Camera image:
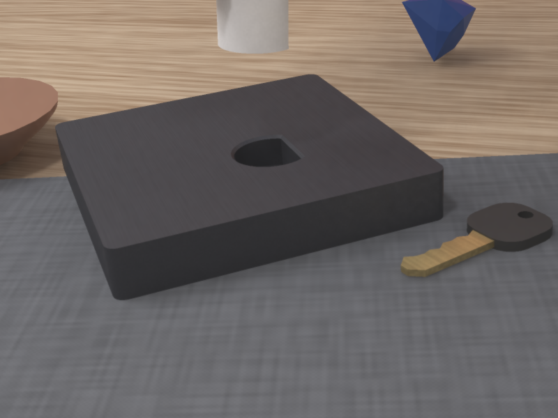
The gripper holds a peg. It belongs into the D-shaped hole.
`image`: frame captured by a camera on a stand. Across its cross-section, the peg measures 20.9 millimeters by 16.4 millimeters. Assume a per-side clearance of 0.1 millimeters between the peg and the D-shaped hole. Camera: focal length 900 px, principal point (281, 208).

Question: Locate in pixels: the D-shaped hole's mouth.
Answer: (270, 150)

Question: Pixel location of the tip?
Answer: (256, 43)

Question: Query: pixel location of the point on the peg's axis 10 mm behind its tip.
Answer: (256, 5)

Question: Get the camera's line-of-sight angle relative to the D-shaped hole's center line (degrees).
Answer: 67

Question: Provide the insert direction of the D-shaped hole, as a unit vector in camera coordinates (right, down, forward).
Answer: [0.08, 0.89, 0.45]

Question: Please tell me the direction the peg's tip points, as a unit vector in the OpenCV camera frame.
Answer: [0.01, 0.90, 0.43]

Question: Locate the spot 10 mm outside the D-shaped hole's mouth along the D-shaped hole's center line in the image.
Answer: (267, 117)

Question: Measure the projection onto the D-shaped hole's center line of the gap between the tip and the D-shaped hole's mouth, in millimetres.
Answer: 31.5

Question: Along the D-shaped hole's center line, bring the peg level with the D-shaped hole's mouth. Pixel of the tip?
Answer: (267, 150)

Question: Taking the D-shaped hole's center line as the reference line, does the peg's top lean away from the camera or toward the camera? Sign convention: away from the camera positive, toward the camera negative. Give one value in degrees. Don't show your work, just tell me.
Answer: 1

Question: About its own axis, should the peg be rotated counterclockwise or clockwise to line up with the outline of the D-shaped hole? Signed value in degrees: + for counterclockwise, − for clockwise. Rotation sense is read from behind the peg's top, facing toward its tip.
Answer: 1

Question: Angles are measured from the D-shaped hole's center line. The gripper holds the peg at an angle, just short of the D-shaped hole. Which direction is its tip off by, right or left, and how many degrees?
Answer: Left, 4 degrees

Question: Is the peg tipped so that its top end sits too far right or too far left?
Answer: right
